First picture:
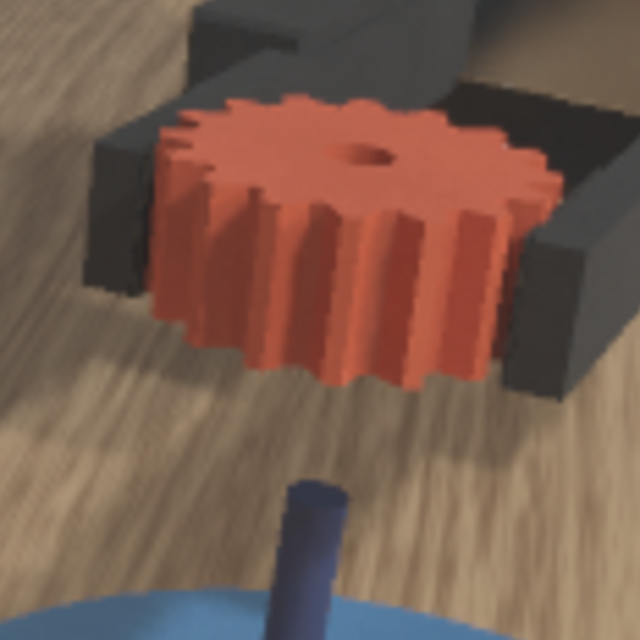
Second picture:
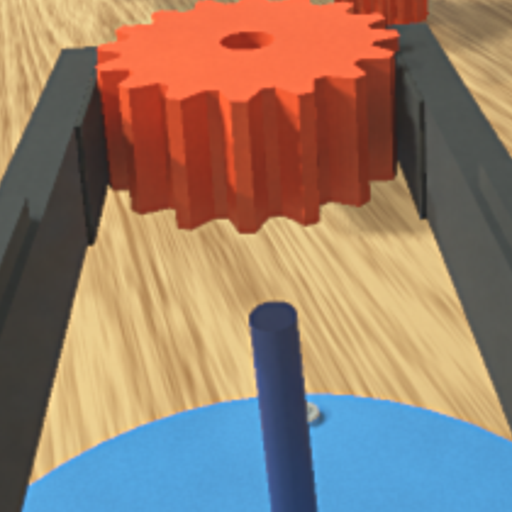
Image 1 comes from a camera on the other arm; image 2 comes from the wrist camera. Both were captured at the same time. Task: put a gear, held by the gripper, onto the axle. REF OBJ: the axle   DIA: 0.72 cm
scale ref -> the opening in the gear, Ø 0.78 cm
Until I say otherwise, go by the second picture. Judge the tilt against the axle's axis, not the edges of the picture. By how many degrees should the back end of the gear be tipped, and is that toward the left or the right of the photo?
2°, toward the left.
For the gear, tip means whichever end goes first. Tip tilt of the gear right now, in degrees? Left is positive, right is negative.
+2°
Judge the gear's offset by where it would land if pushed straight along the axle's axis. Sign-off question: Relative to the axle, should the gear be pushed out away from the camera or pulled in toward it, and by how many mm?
In toward the camera, 3.8 mm
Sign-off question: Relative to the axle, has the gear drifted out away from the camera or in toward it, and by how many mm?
Out away from the camera, 3.8 mm
